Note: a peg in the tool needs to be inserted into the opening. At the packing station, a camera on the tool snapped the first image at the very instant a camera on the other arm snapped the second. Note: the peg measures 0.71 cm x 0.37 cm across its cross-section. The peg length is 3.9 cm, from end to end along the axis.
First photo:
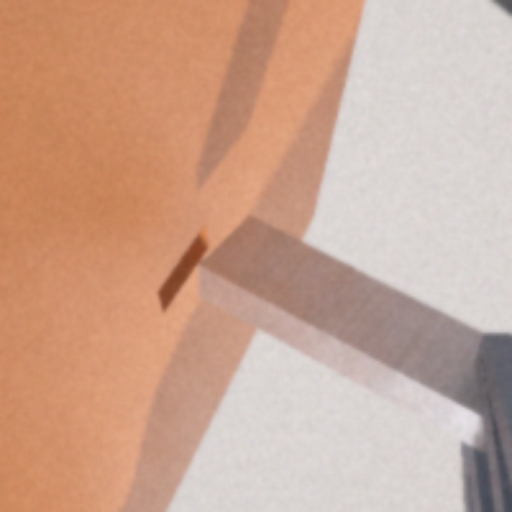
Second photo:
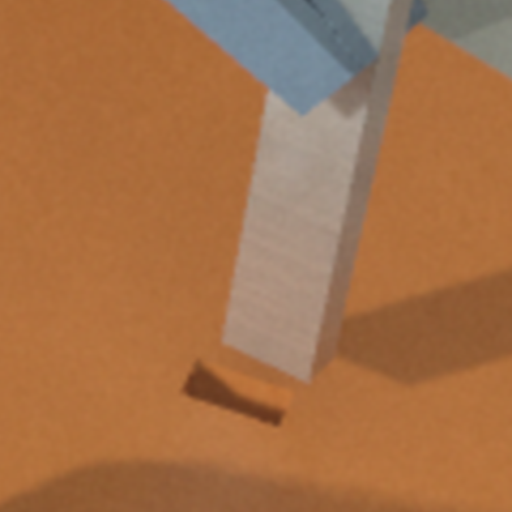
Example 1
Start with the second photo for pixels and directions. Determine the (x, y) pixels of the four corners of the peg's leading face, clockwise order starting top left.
[221, 341], [248, 318], [333, 358], [308, 383]

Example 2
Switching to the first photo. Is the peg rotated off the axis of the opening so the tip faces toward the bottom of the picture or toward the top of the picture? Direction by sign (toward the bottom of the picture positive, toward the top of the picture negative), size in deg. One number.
-1

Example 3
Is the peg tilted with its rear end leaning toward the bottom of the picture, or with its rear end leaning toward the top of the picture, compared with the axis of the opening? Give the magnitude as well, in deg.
down, 1 degree

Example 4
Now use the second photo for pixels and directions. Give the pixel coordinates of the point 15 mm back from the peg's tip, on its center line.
[313, 175]

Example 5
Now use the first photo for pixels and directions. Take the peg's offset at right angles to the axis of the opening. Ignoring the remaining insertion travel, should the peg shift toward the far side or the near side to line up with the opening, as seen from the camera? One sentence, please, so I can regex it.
It should shift toward the far side.

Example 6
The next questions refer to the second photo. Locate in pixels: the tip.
[277, 350]

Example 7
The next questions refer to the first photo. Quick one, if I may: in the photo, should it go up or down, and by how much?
Down, 3 mm

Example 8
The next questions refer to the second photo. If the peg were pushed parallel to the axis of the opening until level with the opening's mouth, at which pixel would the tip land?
[269, 381]

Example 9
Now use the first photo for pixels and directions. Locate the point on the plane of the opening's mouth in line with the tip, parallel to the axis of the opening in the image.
[192, 239]

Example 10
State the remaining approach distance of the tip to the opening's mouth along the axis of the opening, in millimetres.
3 mm

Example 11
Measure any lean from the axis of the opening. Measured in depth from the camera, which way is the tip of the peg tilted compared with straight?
Away from the camera

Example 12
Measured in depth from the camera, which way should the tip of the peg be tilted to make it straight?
Toward the camera

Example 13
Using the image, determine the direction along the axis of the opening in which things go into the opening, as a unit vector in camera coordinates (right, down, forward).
[-0.86, -0.41, 0.29]

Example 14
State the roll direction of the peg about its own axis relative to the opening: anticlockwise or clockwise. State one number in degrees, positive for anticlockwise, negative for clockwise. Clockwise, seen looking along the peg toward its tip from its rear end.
-15

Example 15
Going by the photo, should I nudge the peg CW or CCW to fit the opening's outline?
Nudge it 15° CCW.

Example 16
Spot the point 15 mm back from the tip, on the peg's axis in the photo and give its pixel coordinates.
[381, 337]

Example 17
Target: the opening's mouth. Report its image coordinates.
[184, 268]

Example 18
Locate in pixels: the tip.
[224, 255]

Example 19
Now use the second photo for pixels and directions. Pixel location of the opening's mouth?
[237, 392]
